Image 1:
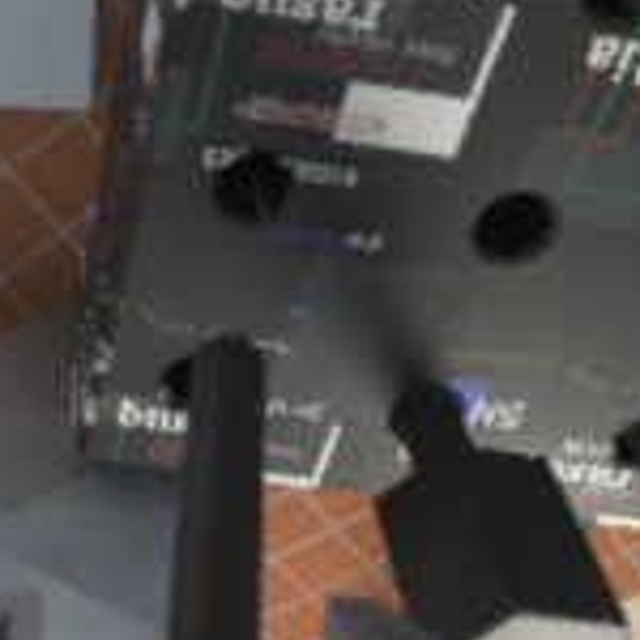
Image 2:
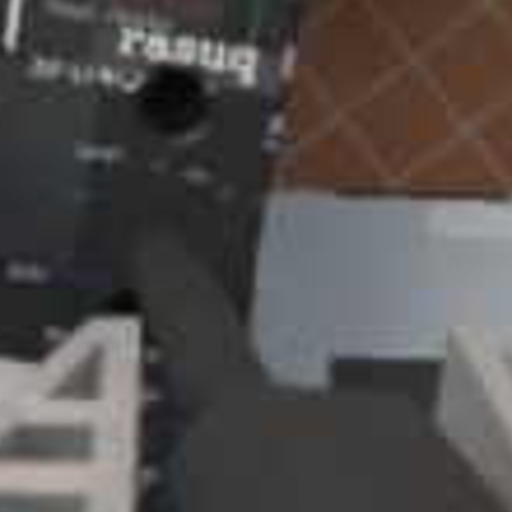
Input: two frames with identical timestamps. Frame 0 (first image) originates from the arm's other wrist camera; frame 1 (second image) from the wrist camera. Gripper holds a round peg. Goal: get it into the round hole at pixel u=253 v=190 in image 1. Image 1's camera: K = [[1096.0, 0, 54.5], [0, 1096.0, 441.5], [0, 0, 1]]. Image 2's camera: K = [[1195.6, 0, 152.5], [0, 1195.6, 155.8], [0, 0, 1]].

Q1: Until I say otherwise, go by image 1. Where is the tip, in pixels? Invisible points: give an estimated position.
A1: (229, 359)

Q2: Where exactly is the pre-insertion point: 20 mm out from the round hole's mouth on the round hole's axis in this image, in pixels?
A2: (281, 296)

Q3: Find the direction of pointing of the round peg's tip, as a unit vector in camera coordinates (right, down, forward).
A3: [0.15, -0.65, 0.75]

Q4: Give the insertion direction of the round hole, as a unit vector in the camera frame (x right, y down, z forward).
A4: [0.01, -0.65, 0.76]

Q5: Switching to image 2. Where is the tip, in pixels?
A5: (163, 266)

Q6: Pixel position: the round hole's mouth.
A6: (137, 323)

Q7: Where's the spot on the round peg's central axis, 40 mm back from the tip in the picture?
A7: (248, 441)

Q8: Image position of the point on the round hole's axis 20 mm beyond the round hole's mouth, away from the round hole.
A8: (133, 396)

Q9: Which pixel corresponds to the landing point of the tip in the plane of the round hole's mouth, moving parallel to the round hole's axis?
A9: (163, 227)

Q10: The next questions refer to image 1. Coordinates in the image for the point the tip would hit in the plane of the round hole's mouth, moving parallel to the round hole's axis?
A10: (215, 283)

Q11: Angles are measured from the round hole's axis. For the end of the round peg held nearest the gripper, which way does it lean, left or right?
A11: left

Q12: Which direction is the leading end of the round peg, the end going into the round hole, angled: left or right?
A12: right

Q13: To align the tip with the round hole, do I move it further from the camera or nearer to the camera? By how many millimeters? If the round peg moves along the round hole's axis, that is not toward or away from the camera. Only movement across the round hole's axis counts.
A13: nearer, 9.9 mm

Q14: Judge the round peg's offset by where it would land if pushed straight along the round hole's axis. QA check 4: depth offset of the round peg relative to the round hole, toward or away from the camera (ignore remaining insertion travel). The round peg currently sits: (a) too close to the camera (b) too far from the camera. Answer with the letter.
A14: b

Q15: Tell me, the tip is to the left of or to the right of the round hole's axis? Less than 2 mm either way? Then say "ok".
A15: left

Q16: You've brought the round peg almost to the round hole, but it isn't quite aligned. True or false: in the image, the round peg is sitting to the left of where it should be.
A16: True
